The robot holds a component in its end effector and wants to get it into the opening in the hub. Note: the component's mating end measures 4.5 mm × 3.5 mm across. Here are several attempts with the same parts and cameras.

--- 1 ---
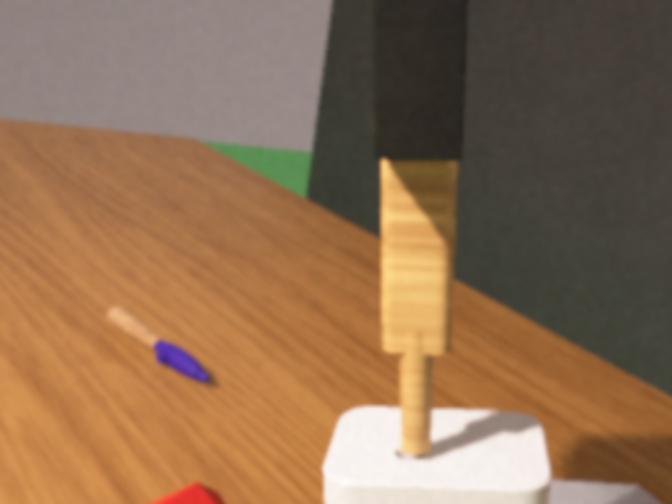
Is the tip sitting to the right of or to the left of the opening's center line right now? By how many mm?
Right, 0.8 mm
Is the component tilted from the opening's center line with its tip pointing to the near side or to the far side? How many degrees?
0.0°
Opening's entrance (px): [410, 453]
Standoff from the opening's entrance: 1.2 mm

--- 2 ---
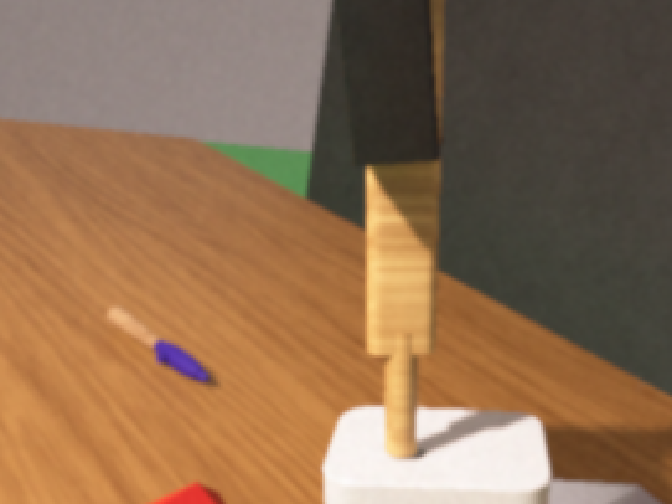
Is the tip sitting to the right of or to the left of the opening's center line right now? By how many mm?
Left, 1.3 mm
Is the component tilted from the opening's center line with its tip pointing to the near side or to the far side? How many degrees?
Near side, 3.9°
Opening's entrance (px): [410, 453]
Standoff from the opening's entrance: 0.5 mm

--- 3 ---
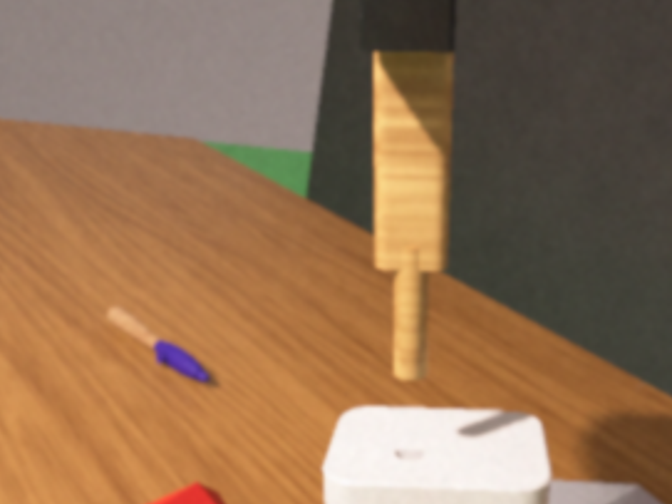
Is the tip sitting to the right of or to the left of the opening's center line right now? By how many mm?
0.0 mm
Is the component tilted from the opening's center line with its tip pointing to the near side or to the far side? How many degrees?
0.0°
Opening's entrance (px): [410, 453]
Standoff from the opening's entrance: 11.9 mm

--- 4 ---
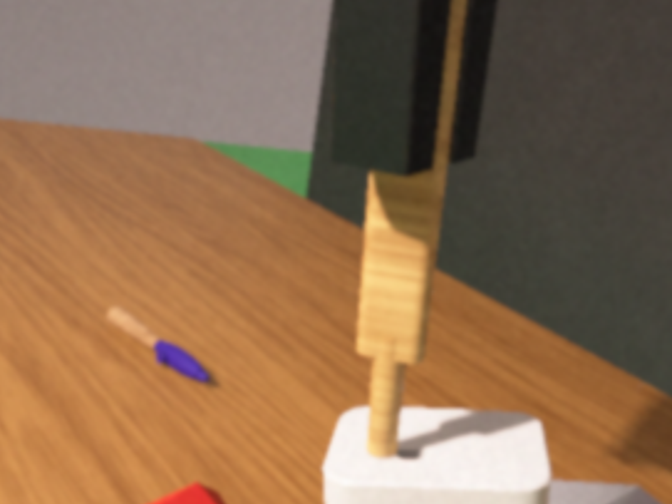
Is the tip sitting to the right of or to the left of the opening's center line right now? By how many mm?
Left, 4.1 mm
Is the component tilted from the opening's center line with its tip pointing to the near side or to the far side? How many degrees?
Far side, 2.2°
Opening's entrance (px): [410, 453]
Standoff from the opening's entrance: 0.4 mm

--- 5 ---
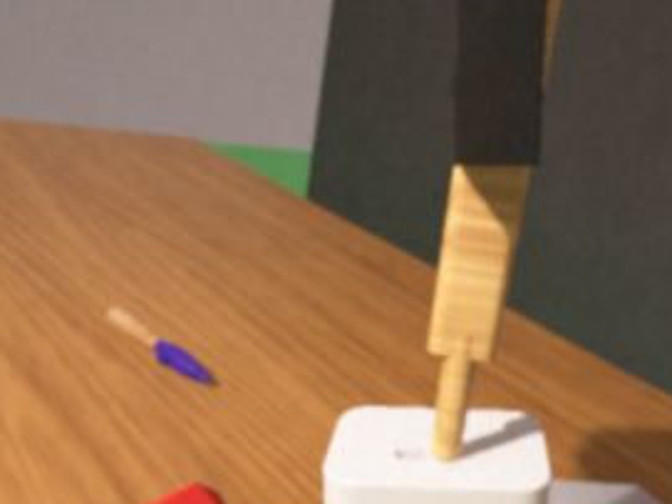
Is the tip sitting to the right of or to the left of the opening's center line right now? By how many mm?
Right, 4.9 mm
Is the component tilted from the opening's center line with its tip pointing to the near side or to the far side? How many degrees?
Near side, 3.8°
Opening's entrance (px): [410, 453]
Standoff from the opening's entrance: 0.5 mm

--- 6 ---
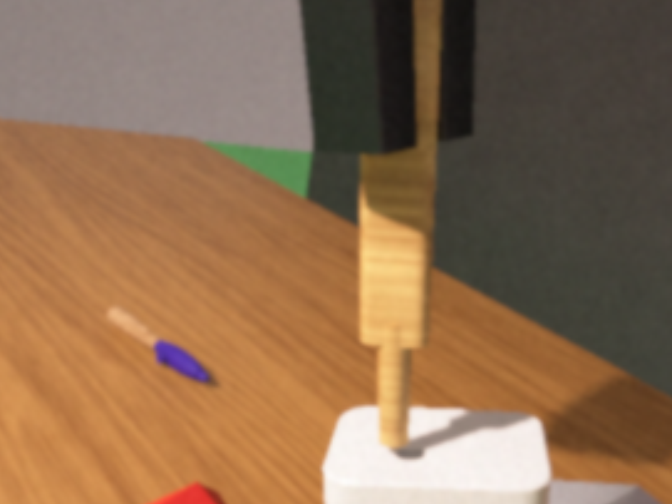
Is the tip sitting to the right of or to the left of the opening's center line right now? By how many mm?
Left, 2.4 mm
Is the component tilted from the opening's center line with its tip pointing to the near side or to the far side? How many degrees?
Far side, 0.1°
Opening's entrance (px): [410, 453]
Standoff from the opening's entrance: 1.8 mm

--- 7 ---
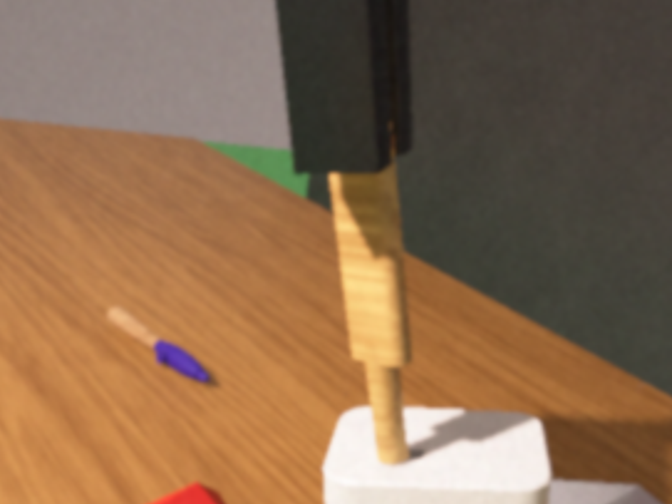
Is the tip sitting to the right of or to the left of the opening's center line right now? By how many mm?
Left, 2.4 mm
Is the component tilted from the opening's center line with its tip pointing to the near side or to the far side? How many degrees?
Far side, 0.2°
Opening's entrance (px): [410, 453]
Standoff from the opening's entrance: 0.4 mm

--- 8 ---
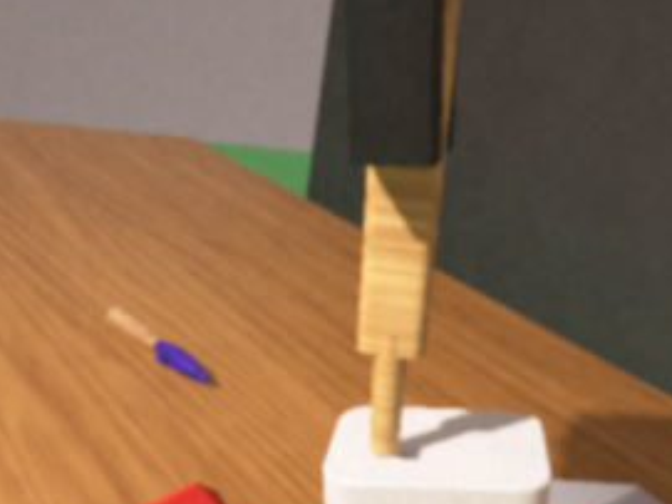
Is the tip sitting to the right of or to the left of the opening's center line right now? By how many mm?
Left, 3.8 mm
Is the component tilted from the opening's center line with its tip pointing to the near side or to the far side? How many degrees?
Far side, 0.2°
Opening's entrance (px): [410, 453]
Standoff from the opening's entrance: 0.5 mm
